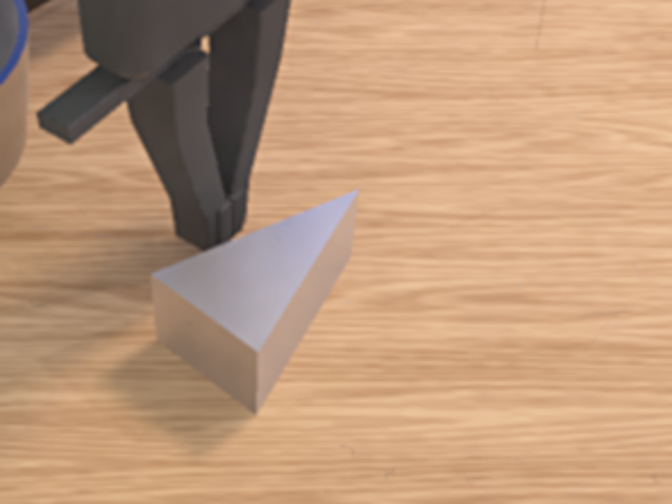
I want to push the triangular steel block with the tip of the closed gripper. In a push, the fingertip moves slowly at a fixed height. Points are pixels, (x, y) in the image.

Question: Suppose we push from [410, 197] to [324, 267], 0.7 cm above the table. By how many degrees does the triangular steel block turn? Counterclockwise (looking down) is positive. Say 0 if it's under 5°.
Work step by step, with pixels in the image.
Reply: In the image, it goes mostly left.
The center of mass is at [257, 303]. Projected to the push's height, it's at [256, 321].
The push's line passes through the center of mass.
Pushing left, through the center of mass, slides it with almost no turn.
Answer: 0
